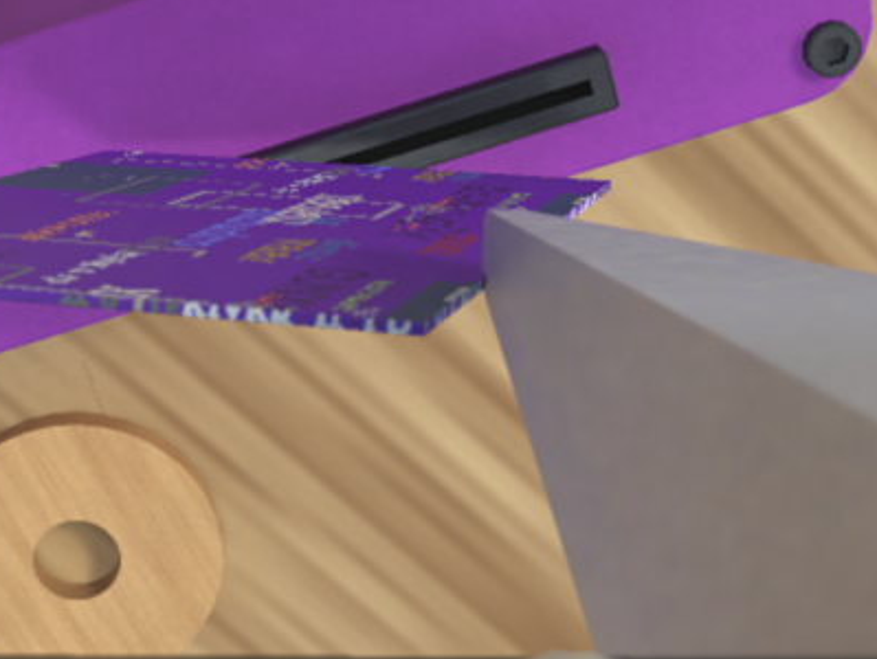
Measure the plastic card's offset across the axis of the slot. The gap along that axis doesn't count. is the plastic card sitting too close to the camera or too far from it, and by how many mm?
too close to the camera, 2.3 mm
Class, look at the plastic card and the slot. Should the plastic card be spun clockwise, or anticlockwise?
anticlockwise
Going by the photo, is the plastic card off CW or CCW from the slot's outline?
It's off 18° CW.
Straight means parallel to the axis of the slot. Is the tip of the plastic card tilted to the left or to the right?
The tip is tilted to the right.
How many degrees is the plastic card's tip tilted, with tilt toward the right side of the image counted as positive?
16°
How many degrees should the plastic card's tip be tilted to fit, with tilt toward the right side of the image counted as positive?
-16°
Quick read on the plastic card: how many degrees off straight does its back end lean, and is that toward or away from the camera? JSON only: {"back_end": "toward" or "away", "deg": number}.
{"back_end": "toward", "deg": 15}
